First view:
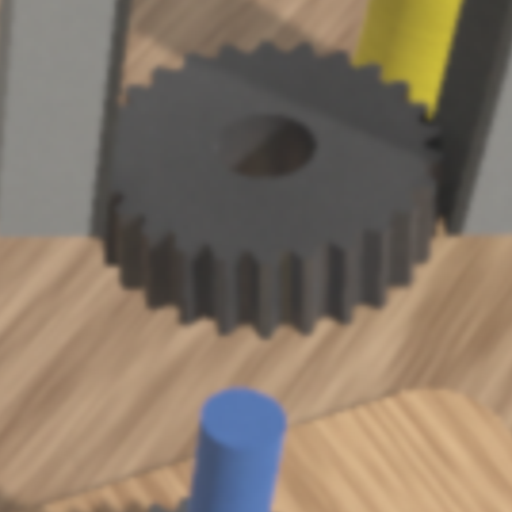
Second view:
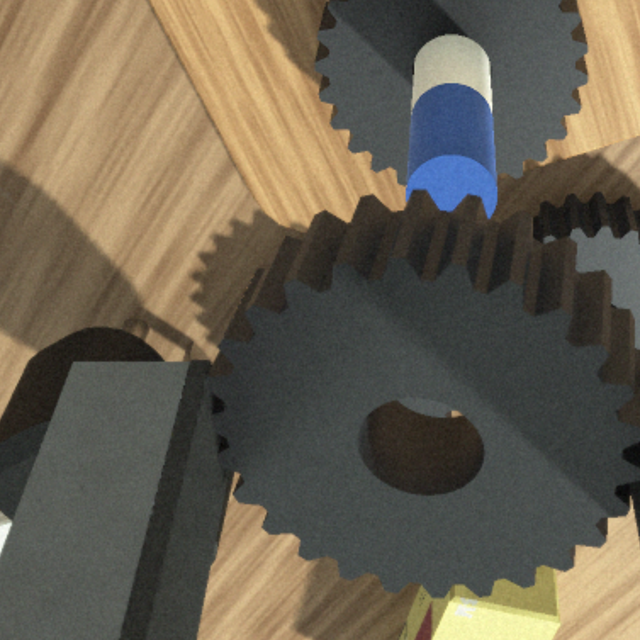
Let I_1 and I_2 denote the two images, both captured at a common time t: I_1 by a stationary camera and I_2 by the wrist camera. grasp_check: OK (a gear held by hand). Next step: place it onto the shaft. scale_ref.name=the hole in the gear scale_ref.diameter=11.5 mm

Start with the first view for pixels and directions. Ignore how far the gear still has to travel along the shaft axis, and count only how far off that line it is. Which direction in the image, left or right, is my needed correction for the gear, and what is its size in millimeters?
Right, 1.1 mm
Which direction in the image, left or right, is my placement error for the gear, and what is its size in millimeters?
Left, 1.1 mm
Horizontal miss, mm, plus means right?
-1.1 mm
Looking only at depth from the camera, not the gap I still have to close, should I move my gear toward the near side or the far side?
Toward the far side.
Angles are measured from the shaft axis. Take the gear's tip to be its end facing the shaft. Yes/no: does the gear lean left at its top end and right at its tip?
yes
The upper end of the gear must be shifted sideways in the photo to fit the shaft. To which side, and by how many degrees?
Right, 7°
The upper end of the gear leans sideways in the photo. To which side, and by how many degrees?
Left, 7°
